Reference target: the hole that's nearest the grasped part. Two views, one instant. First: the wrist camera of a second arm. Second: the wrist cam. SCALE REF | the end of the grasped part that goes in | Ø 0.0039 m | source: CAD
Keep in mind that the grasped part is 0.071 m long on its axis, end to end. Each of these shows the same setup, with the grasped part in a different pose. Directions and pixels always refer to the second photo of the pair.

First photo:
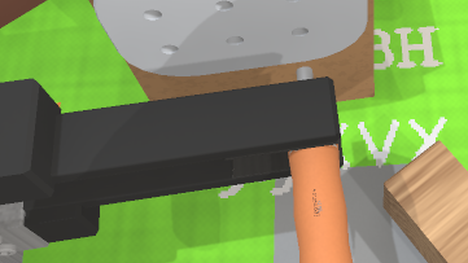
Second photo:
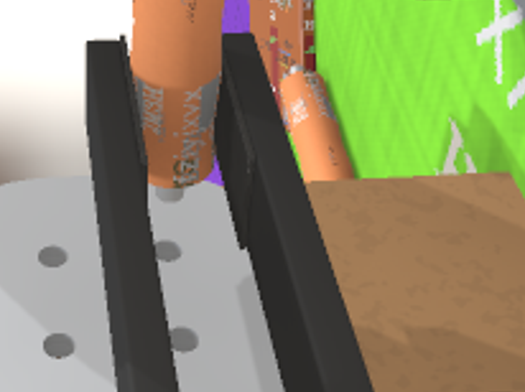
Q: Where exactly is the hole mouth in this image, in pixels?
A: [166, 250]

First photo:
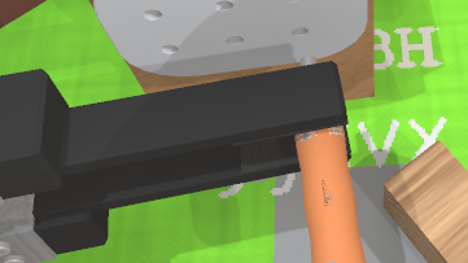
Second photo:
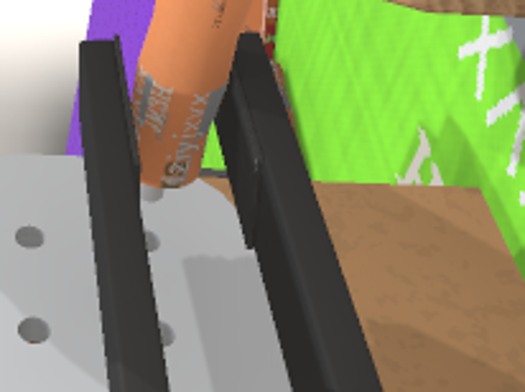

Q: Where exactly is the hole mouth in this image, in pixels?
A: [145, 240]

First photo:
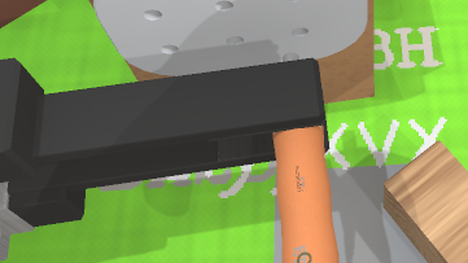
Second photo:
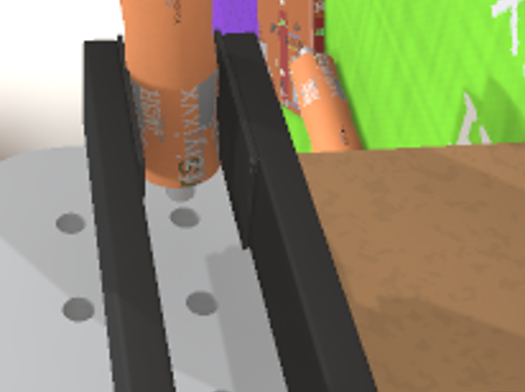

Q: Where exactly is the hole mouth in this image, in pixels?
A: [185, 217]

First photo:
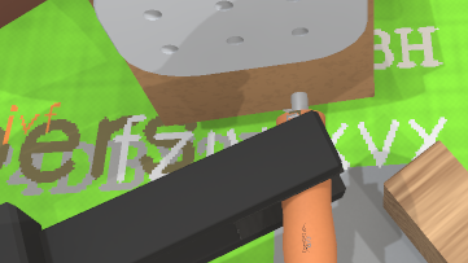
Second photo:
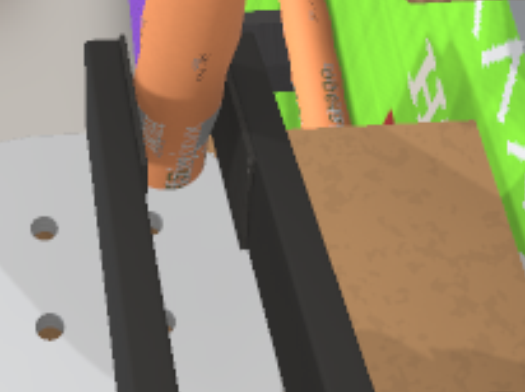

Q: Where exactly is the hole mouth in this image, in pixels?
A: [149, 223]
